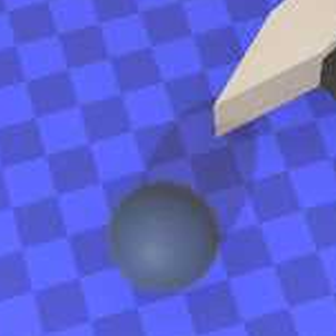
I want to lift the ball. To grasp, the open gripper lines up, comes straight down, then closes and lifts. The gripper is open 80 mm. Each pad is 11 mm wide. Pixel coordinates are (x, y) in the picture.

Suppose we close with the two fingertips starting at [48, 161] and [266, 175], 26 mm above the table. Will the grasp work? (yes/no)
no
